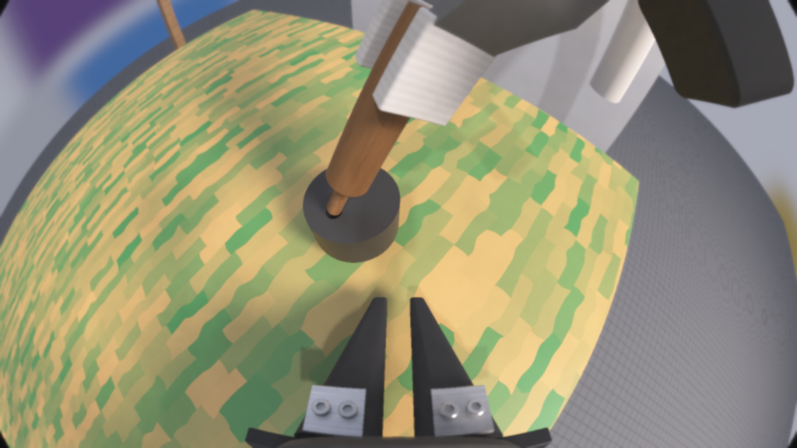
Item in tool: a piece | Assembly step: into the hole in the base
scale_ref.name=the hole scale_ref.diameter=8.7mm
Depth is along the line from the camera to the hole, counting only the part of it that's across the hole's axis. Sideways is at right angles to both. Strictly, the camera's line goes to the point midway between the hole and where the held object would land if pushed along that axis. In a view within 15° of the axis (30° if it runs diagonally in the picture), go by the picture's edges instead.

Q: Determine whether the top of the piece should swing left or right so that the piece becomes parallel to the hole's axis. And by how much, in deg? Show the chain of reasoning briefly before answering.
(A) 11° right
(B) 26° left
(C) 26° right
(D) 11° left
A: Leading end at [333, 209]
50 mm back along its center line: [370, 133]
If it were straight, that would be at [312, 137]
The difference has a component of 58.1 px right
At about 2.65 px/mm, that's 58.1 / 2.65 = 21.9 mm
Its top leans asin(21.9 / 50) = 26° that way, so its leading end points left
=> B
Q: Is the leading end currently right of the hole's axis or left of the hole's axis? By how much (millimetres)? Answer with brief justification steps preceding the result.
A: Leading end at [333, 209], hole at [333, 211]
Gap along the axis ≈ 2.3 mm
Pushed straight in, it lands at [334, 211]
Its miss has a component of 0.6 px right
Scale that way ≈ 1.93 px/mm
Offset = 0.6 / 1.93 = 0.3 mm
=> right, 0.3 mm
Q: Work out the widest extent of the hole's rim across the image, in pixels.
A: 17 px
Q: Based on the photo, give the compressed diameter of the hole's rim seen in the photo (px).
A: 14 px
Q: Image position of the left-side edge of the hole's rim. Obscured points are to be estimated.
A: [325, 214]
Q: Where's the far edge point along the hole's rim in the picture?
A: [331, 205]
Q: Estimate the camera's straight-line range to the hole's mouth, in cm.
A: 14.5 cm
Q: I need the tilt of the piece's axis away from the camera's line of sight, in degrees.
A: 41°
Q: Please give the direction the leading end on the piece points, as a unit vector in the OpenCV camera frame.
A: [-0.44, 0.55, 0.70]
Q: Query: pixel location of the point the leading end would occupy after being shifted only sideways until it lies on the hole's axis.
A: [333, 209]
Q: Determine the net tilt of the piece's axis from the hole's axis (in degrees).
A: 26°
